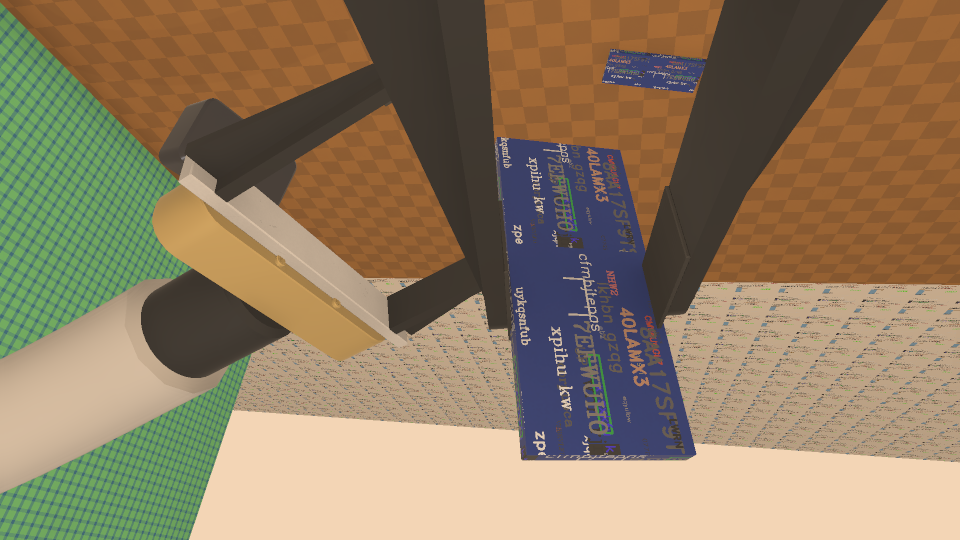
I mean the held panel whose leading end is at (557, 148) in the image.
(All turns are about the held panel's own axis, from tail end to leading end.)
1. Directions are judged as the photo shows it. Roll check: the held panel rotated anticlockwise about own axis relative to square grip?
no
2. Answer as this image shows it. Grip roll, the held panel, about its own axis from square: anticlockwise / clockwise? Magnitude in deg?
15° clockwise
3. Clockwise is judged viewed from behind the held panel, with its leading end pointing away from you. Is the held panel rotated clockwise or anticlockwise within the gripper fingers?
clockwise
